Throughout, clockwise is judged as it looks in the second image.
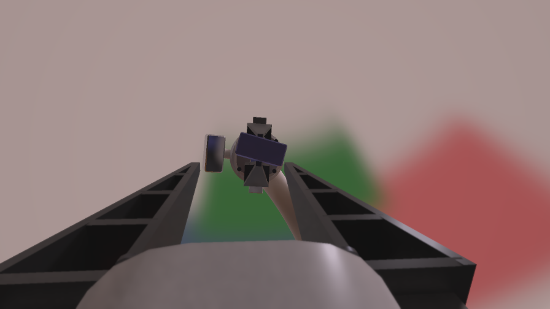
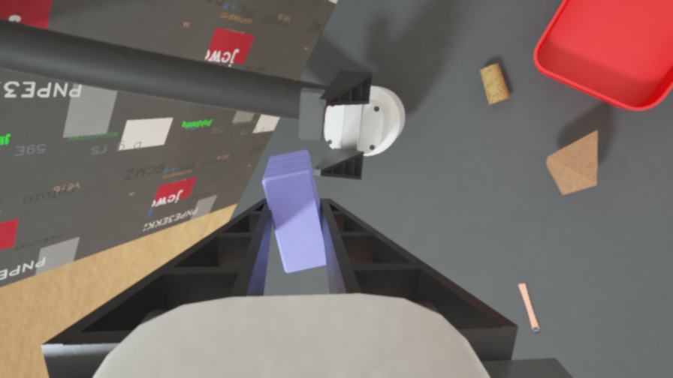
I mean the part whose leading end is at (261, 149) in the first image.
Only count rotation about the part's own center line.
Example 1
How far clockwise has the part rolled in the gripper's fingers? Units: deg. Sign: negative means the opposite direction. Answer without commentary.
-12
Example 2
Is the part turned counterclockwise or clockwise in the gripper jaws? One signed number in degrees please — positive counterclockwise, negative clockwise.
12
